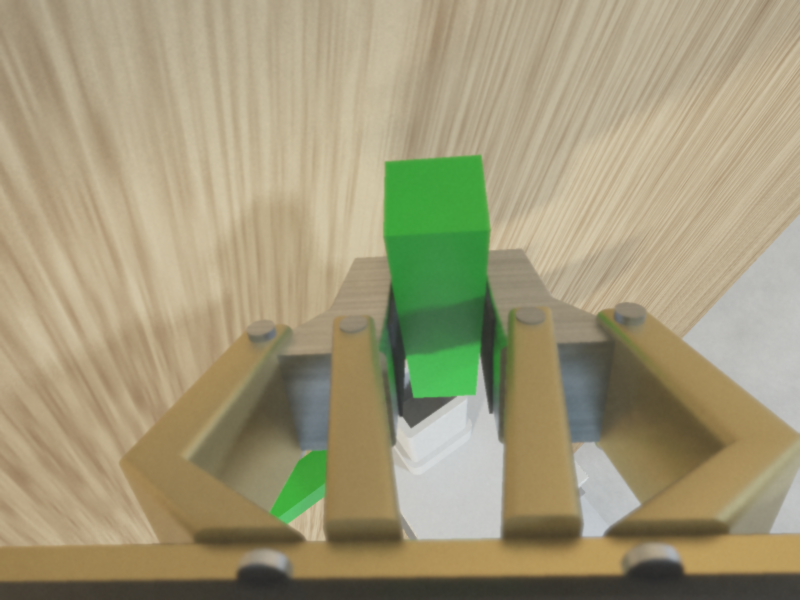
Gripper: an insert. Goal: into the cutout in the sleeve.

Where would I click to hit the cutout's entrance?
x=418, y=390
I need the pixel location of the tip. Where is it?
x=443, y=367
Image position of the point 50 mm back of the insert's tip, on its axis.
x=437, y=256
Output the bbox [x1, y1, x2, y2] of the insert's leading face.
[412, 339, 475, 397]
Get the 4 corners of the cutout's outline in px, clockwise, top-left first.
x=379, y=385, x=424, y=355, x=457, y=396, x=410, y=428
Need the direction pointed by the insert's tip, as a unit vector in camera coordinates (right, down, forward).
[0.09, 0.53, 0.85]
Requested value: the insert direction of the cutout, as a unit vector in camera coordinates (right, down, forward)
[0.09, 0.53, 0.85]
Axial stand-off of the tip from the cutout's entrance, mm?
25.2 mm
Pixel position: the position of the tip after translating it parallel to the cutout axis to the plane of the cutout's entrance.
x=444, y=401
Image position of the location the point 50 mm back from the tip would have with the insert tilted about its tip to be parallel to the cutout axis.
x=437, y=256
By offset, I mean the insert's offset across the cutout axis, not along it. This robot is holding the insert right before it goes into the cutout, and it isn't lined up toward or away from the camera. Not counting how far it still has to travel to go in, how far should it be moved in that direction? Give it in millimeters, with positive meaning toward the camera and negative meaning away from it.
-4.5 mm
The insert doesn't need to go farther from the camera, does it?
Yes, it does.
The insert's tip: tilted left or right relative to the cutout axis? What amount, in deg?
0°
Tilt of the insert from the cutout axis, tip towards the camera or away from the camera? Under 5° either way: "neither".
neither
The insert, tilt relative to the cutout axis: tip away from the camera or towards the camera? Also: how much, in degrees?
0°
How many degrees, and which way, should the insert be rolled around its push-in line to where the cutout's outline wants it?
34° counterclockwise.
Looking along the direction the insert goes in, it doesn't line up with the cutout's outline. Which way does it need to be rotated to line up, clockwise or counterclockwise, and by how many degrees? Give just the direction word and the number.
counterclockwise 34
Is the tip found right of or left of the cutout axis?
right
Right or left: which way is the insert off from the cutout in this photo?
It's off to the right.
